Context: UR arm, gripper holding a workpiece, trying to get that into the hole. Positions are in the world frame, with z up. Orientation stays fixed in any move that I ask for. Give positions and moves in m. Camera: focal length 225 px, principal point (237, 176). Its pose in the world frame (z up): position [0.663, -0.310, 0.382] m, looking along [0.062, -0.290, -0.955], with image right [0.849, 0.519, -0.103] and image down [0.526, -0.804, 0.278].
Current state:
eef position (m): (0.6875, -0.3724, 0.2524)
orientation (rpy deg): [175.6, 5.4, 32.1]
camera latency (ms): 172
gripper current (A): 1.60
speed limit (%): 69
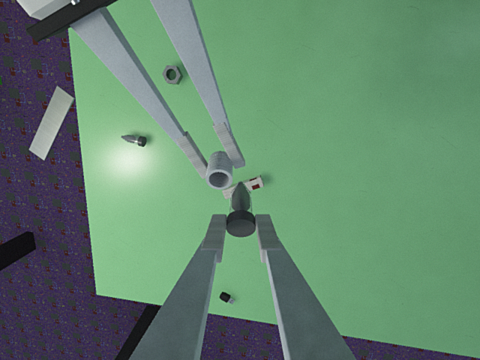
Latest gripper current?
1.60 A
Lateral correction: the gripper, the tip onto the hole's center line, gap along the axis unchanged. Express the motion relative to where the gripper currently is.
(-0.0139, -0.0083, 0.0017)
